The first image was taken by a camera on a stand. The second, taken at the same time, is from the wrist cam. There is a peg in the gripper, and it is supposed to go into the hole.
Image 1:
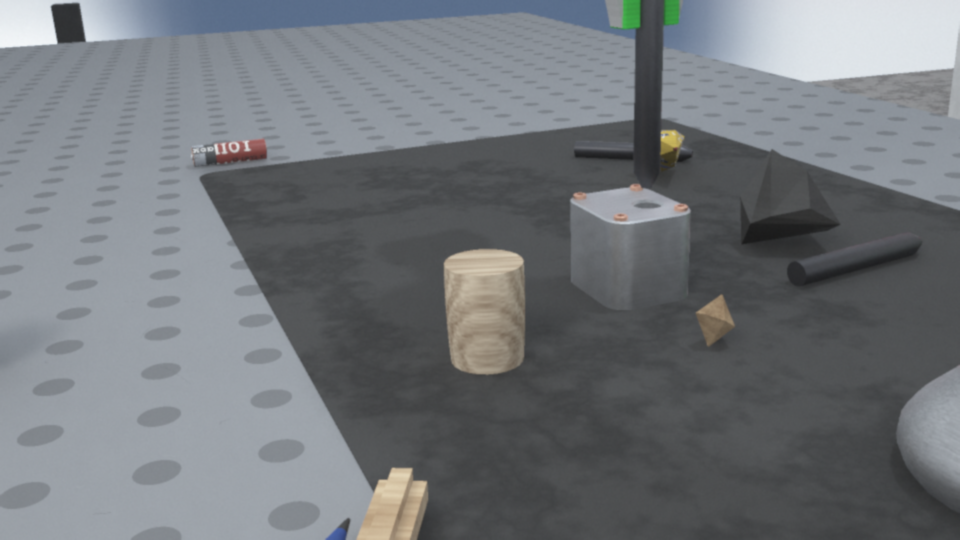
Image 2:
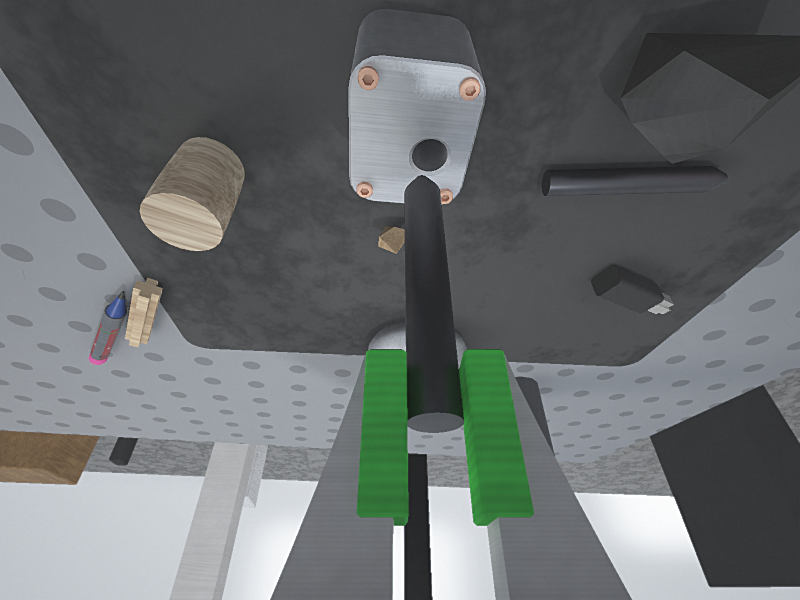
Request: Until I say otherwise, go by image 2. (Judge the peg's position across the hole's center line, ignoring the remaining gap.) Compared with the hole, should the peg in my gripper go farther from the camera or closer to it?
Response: It should go closer to the camera.
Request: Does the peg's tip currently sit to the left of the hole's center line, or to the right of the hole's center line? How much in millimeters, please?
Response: 3 mm left
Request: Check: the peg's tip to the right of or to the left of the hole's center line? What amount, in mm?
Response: 3 mm left
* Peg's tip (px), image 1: (646, 187)
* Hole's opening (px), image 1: (647, 204)
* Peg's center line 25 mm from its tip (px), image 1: (647, 128)
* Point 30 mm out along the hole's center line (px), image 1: (648, 134)
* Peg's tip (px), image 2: (421, 181)
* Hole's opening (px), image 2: (429, 157)
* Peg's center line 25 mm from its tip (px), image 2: (424, 235)
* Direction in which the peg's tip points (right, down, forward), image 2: [0.00, -0.79, 0.61]
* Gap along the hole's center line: 8 mm
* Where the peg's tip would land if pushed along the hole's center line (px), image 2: (420, 165)
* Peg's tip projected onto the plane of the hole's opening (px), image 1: (646, 206)
